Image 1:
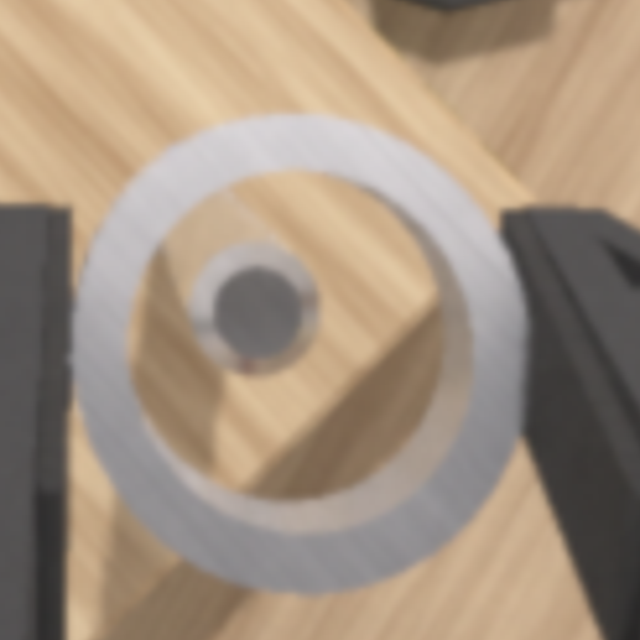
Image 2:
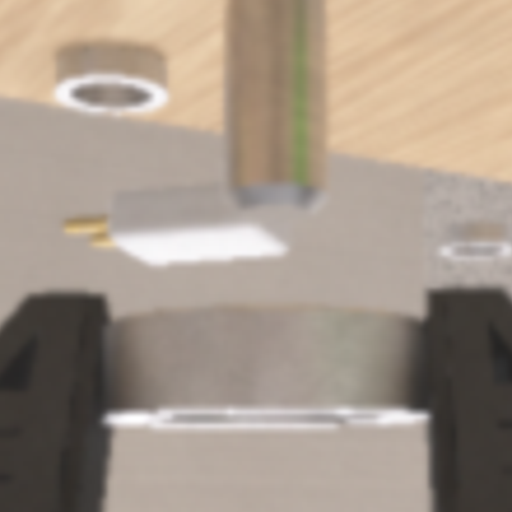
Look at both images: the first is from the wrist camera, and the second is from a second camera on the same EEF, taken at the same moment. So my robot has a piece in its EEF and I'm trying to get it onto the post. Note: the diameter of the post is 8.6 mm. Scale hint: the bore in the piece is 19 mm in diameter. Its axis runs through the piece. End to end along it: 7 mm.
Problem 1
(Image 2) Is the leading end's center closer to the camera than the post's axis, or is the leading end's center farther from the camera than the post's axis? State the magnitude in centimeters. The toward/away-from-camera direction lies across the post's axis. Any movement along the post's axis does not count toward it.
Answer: Farther, 0.04 cm

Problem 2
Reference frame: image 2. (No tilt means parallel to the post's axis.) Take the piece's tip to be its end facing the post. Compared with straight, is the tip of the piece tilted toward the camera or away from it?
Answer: The tip is tilted 3° toward the camera.

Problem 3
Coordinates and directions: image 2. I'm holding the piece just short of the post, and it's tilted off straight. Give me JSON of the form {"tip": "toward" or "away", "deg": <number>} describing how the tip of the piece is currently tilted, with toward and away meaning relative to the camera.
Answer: {"tip": "toward", "deg": 3}
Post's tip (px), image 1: (257, 312)
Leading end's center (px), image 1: (283, 331)
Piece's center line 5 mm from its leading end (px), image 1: (295, 342)
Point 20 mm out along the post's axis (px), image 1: (299, 378)
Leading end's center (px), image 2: (267, 324)
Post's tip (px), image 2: (275, 214)
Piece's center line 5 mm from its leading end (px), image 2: (267, 388)
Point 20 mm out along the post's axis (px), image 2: (274, 468)
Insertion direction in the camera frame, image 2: [-0.02, -0.96, 0.30]
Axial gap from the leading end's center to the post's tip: 0.89 cm
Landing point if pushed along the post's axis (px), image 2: (268, 215)
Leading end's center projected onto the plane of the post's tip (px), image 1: (266, 306)
